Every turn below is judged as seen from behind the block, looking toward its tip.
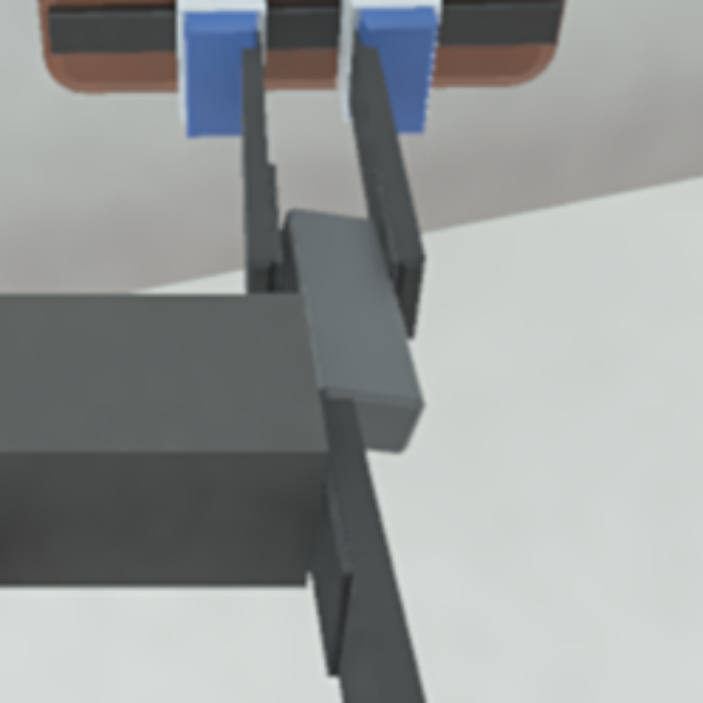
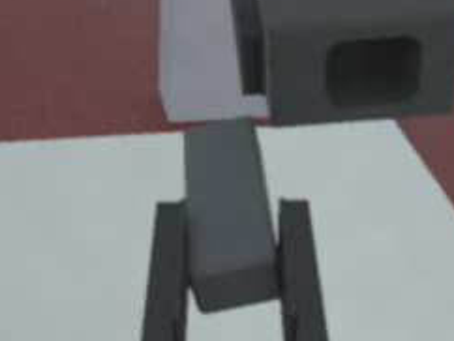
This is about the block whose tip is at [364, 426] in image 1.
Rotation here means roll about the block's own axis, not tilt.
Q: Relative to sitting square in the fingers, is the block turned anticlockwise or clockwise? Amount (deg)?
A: anticlockwise, 12°
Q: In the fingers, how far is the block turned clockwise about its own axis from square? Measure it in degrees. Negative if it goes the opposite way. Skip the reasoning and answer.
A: -12
